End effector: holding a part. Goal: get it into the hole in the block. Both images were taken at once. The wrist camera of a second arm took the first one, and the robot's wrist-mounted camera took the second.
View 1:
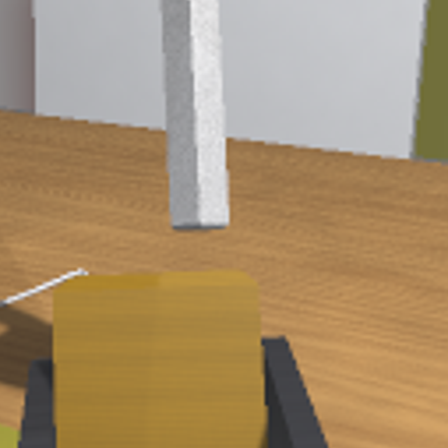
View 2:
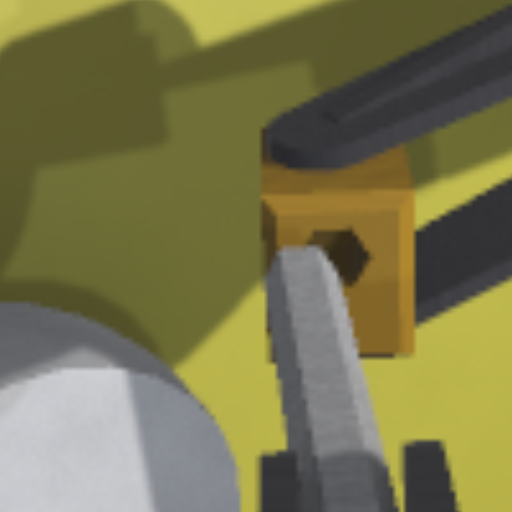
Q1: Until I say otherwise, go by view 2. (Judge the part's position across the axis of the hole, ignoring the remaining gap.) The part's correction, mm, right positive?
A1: 4 mm
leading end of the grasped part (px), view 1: x=199, y=229
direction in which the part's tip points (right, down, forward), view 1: [0.04, 0.99, -0.12]
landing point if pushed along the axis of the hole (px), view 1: x=202, y=278
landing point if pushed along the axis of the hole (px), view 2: x=298, y=249
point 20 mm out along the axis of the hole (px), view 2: x=343, y=354
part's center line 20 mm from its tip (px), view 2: x=320, y=376
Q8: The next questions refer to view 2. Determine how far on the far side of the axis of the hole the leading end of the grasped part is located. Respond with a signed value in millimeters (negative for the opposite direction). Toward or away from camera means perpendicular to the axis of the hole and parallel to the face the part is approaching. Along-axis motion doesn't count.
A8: -2
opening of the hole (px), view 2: x=333, y=259
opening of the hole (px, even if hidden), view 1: x=189, y=276
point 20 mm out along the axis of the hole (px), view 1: x=182, y=108
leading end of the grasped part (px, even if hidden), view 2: x=300, y=274
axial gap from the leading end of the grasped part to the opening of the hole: 6 mm
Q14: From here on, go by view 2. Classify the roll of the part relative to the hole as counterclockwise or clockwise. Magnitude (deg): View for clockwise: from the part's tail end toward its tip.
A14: 2° counterclockwise
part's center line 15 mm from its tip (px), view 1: x=193, y=106
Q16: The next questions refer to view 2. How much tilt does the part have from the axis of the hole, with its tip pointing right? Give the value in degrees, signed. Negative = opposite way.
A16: -4
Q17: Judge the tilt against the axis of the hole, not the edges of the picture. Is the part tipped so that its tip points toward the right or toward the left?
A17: Its tip points toward the left.
